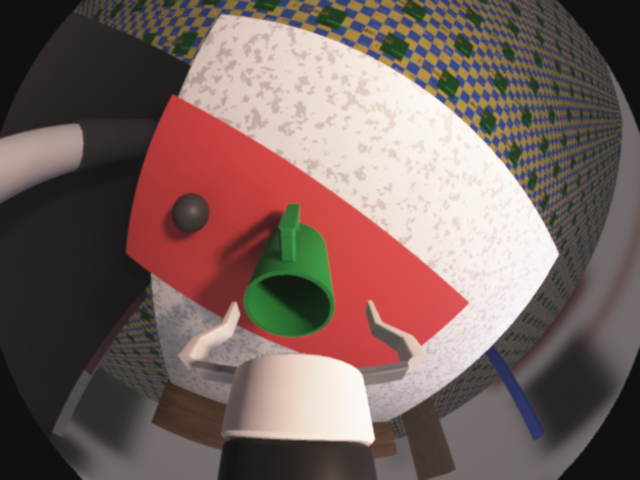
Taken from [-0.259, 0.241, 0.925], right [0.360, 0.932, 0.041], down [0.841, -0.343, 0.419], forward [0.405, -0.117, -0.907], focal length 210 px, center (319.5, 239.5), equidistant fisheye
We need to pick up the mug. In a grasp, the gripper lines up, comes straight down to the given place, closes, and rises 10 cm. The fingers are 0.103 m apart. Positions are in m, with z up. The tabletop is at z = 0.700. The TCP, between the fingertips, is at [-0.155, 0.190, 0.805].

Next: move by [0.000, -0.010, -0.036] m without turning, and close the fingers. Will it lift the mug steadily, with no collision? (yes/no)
yes
